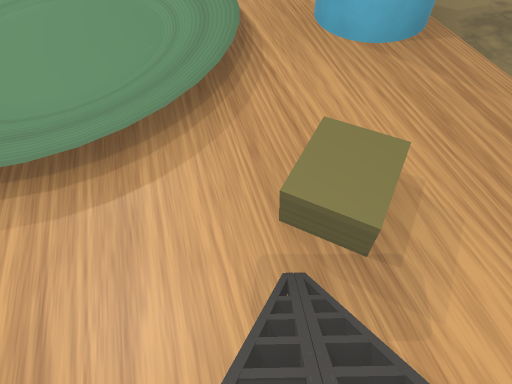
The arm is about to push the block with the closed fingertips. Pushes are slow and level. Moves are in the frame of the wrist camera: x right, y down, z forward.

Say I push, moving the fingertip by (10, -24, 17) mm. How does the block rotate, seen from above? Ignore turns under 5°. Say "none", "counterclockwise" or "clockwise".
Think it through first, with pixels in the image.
The push goes from (293, 278) to (312, 212).
In the image, it goes mostly up.
The center of mass is at (343, 182). Projected to the push's height, it's at (341, 191).
The push's line passes left of the center of mass.
Pushing up, left of the center of mass, turns it clockwise.
Answer: clockwise
